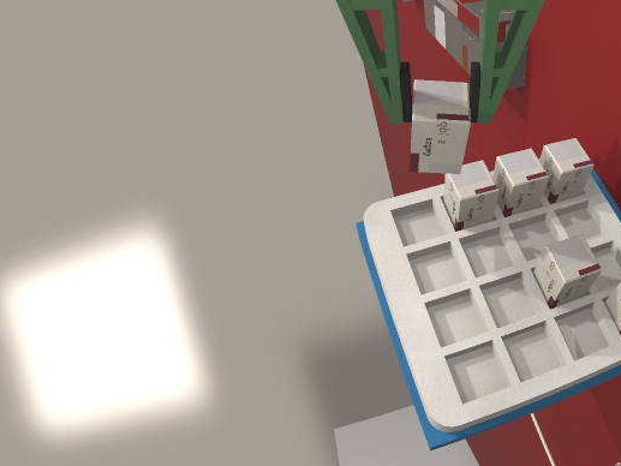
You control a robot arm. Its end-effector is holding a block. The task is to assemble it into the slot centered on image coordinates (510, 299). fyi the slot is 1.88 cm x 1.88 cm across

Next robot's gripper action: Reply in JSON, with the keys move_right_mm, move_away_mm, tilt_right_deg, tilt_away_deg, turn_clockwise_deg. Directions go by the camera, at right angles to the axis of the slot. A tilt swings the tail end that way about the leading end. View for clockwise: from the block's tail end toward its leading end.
{"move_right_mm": 35.3, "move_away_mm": -24.9, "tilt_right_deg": -4, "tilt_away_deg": 4, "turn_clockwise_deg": -20}
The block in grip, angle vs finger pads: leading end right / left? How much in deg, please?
Left, 5°
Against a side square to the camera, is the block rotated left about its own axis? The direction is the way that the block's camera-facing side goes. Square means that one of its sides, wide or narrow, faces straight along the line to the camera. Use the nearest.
No
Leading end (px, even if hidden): (435, 153)
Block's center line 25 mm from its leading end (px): (441, 102)
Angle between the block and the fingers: 6°
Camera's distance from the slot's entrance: 18.2 cm
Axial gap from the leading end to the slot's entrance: 46.8 mm
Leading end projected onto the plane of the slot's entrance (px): (432, 229)
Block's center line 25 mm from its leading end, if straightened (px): (437, 97)
